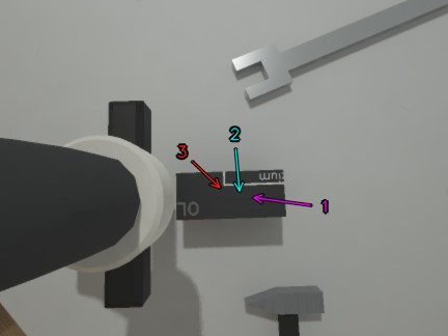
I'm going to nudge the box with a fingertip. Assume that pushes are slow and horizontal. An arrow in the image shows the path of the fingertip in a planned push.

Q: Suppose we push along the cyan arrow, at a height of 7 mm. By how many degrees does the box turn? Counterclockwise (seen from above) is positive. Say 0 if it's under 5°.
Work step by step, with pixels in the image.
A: The push goes from (235, 148) to (239, 190).
In the image, it goes mostly down.
The center of mass is at (229, 194).
The push's line passes right of the center of mass.
Pushing down, right of the center of mass, turns it clockwise.
Answer: -24
